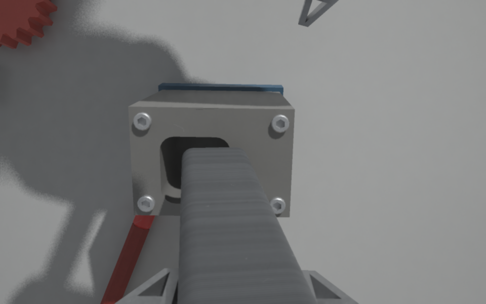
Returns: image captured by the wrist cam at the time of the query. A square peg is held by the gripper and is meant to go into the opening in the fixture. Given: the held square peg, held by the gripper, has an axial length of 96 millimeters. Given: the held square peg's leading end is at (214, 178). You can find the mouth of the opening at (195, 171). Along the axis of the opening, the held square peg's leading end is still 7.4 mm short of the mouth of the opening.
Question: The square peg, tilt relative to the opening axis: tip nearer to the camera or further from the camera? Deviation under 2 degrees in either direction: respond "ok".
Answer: ok

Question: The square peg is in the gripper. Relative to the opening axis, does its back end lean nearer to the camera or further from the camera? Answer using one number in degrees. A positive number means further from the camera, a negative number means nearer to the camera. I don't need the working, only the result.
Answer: +1

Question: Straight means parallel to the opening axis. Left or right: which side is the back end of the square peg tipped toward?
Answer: Right

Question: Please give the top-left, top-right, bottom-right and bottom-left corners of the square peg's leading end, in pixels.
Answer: (181, 148), (247, 147), (245, 206), (183, 208)

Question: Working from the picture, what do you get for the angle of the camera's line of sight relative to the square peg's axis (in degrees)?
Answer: 21 degrees

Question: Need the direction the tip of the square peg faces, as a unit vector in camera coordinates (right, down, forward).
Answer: [-0.13, -0.30, 0.95]

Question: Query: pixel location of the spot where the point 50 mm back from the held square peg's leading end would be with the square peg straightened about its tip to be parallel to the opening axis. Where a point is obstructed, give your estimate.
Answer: (201, 238)

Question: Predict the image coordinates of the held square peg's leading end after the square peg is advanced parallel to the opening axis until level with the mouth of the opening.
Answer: (216, 172)

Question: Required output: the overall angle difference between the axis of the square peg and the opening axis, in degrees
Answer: 8 degrees
